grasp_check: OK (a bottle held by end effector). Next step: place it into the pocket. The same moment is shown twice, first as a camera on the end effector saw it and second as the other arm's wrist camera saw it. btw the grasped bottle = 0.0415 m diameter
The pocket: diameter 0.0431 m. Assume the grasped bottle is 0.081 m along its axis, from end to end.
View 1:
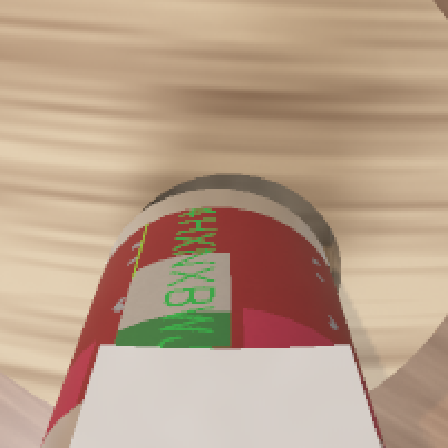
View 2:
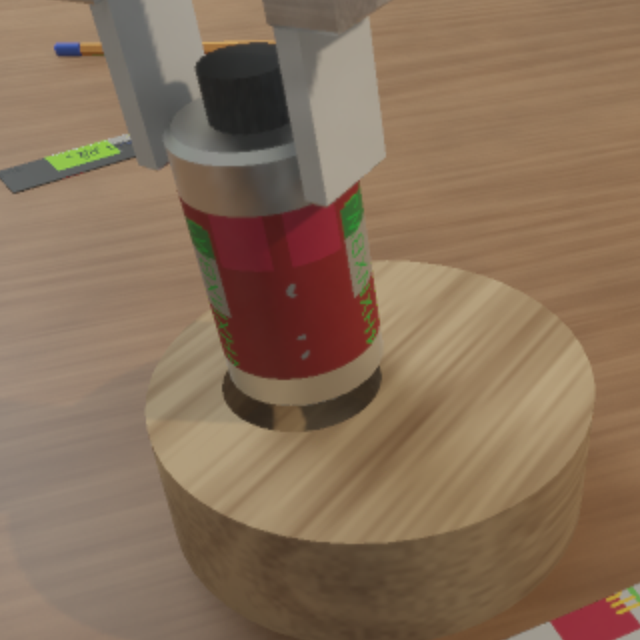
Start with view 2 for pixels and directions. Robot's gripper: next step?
Tilt the bottle's tail end 4° right, pivoting on its leading end. Shift the bottle 2 mm left and 1 mm toward the camera. Then guide it straight in.
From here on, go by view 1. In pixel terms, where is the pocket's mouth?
(230, 275)
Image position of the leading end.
(217, 283)
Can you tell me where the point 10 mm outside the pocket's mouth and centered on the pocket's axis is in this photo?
(228, 298)
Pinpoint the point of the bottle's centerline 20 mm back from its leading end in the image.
(216, 342)
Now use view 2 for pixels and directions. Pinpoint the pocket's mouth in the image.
(302, 379)
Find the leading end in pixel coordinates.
(307, 361)
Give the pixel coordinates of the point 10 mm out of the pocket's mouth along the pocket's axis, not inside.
(298, 350)
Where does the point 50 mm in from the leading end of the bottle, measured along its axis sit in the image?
(271, 192)
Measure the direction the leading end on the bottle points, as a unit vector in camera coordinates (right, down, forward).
[0.07, 0.74, 0.67]
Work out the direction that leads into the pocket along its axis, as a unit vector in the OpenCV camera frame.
[0.00, 0.74, 0.67]
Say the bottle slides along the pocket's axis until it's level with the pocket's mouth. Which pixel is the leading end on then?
(309, 376)
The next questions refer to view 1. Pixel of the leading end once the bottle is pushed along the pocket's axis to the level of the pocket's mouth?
(218, 272)
